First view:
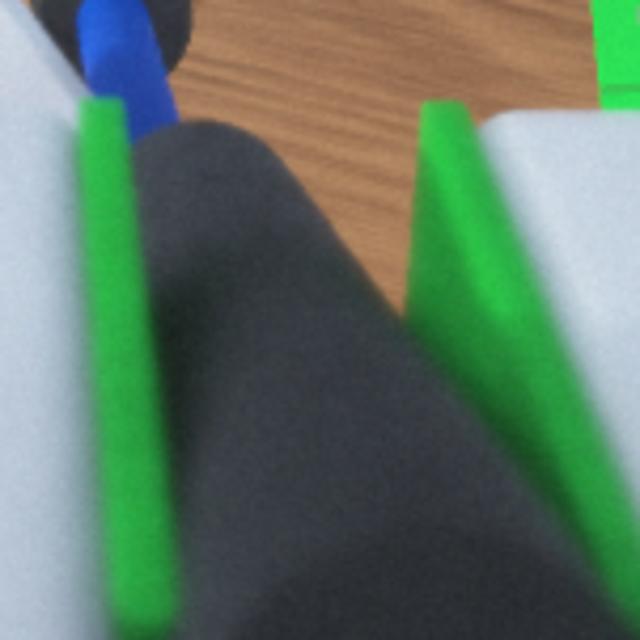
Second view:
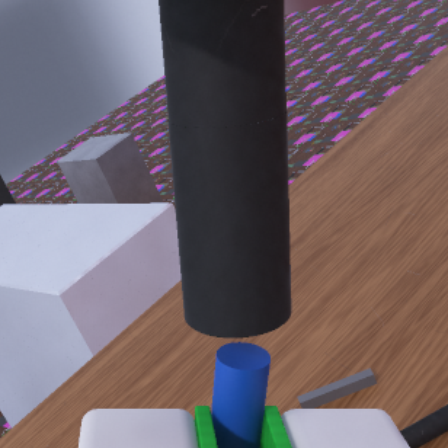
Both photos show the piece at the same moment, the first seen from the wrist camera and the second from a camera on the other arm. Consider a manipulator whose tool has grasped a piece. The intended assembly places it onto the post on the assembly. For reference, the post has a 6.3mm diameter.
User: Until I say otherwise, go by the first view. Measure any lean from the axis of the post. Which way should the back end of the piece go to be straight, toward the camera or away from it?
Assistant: Away from the camera, by 8.2°.

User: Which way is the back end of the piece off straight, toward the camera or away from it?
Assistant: Toward the camera, by 8.2°.

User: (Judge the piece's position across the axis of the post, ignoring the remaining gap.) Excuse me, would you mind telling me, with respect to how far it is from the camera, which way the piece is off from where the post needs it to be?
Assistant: Too near the camera

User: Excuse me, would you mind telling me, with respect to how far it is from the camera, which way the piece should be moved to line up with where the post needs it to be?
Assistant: Farther from the camera

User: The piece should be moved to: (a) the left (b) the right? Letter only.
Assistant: a

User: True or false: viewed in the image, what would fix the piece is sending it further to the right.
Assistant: False

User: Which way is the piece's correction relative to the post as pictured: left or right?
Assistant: Left
